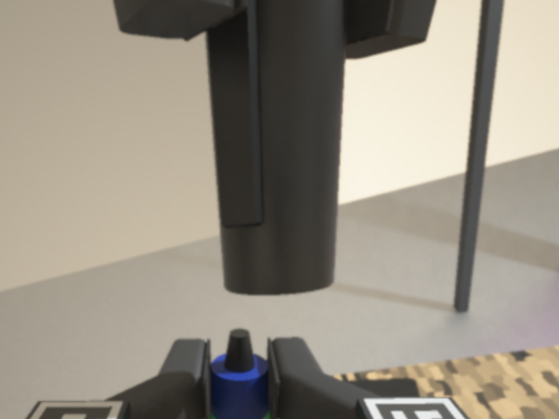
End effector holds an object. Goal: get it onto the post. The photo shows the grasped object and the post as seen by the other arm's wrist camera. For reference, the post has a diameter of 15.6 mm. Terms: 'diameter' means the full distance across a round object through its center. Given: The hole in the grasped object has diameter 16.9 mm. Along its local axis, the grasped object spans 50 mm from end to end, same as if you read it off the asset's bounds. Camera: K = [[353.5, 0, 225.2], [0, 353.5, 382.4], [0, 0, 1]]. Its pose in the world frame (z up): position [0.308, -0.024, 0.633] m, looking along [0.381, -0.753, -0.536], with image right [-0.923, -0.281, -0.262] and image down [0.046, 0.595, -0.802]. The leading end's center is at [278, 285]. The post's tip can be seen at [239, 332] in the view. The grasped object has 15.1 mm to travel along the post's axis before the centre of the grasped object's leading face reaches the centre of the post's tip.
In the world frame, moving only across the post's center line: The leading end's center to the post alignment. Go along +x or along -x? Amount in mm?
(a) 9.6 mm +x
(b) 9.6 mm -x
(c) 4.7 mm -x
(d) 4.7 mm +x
a

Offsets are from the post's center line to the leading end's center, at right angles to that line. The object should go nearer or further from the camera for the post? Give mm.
Further, 12.0 mm.

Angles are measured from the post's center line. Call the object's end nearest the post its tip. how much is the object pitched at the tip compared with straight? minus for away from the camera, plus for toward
+8.6°

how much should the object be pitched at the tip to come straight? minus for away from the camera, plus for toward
-8.6°

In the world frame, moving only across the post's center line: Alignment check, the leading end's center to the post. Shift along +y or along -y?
-y

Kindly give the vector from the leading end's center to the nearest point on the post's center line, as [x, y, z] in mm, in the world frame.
[9.6, -10.2, 1.5]

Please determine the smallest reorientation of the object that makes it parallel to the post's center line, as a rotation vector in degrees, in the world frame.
[-7, -6, -2]

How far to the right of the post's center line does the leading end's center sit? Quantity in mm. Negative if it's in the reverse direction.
7.4

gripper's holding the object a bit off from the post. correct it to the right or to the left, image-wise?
to the left

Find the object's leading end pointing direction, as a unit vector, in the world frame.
[0.13, 0.21, -0.97]

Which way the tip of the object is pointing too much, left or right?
It points too much to the right.

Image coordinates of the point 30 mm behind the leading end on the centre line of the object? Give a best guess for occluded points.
[275, 71]

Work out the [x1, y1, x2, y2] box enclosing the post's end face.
[229, 328, 249, 337]

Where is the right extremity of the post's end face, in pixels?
[249, 332]

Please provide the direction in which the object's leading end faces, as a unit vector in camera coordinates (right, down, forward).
[0.08, 0.91, 0.41]

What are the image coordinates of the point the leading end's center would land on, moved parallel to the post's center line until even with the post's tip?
[273, 359]

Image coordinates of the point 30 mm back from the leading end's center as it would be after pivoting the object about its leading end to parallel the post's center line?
[292, 60]

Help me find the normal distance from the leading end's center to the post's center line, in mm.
14.1 mm
